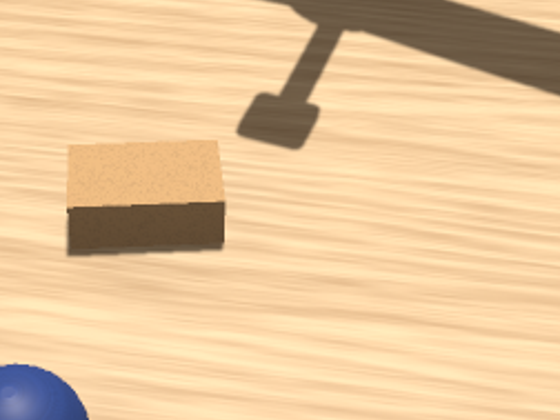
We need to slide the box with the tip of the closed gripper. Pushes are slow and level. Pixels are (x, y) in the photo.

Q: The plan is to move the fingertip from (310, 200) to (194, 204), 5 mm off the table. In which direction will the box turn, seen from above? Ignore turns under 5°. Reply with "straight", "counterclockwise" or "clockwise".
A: straight
